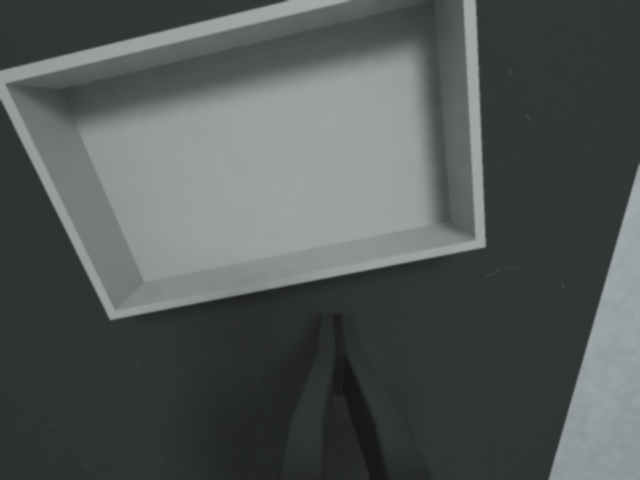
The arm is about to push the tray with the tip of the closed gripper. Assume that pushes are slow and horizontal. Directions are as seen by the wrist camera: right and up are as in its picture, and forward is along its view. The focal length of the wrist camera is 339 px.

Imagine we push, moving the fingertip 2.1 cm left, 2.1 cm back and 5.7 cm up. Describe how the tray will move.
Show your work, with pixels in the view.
The push goes from [335, 332] to [291, 220].
In the view, it goes mostly up.
The center of mass is at [268, 161].
The push's line passes through the center of mass.
Pushing up, through the center of mass, slides it with almost no turn.
Answer: It slides along with almost no turn.

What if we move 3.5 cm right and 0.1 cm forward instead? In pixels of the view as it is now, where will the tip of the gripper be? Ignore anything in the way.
[402, 332]

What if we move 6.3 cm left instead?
[214, 332]

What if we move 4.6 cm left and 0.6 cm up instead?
[246, 321]
